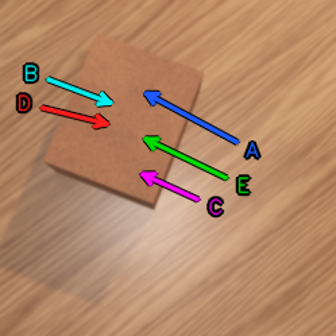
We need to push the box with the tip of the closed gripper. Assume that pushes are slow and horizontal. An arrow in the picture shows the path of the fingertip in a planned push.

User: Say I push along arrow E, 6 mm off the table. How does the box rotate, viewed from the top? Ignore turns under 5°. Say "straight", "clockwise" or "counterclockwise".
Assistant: straight
